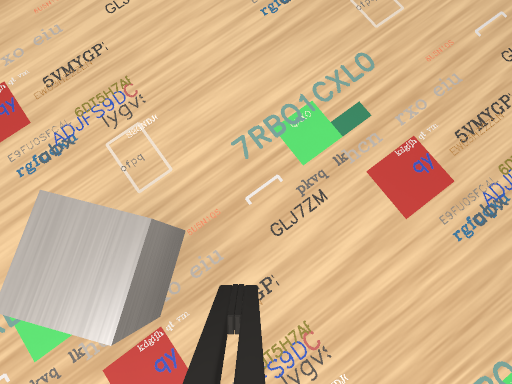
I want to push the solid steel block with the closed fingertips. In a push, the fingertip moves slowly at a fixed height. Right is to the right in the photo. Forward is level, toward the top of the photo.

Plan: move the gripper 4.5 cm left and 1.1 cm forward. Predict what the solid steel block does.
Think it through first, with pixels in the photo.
The push goes from (238, 291) to (141, 265).
In the photo, it goes mostly left.
The center of mass is at (109, 262). Projected to the push's height, it's at (122, 262).
The push's line passes through the center of mass.
Pushing left, through the center of mass, slides it with almost no turn.
Answer: It slides along with almost no turn.
